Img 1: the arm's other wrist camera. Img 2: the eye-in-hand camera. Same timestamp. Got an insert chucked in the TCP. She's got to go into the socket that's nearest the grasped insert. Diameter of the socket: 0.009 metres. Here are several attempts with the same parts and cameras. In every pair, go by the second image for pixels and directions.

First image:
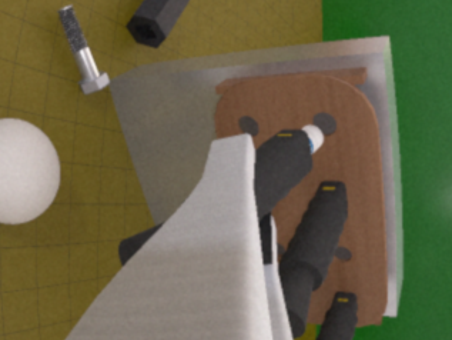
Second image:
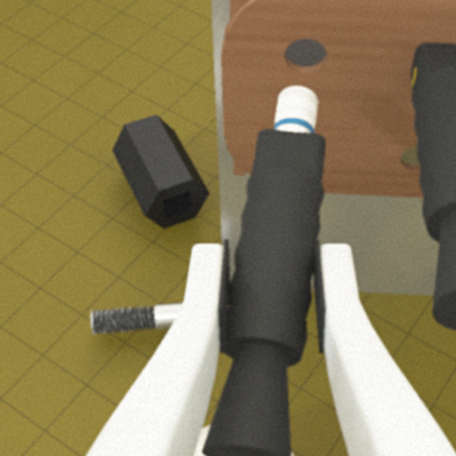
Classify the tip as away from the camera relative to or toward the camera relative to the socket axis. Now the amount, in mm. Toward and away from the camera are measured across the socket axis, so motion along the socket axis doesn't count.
1 mm away
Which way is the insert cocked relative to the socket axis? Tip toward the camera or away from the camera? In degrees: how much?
8° toward
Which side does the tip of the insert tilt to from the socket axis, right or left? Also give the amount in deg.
5° right
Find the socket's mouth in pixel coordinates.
(305, 56)
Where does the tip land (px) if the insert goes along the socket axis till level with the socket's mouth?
(299, 58)

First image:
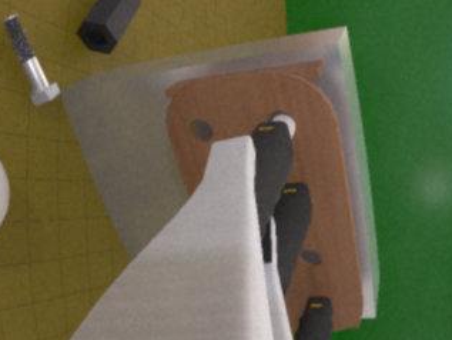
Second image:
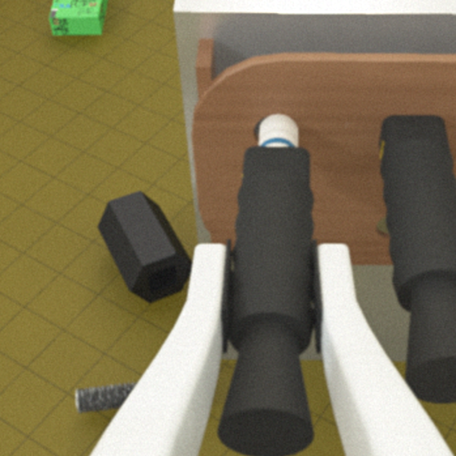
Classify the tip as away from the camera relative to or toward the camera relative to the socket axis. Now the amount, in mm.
1 mm toward
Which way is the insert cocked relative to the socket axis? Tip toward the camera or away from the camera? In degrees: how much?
2° away
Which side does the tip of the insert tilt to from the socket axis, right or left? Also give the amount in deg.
1° right
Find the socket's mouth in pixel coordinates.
(274, 132)
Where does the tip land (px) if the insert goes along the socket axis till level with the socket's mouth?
(278, 128)
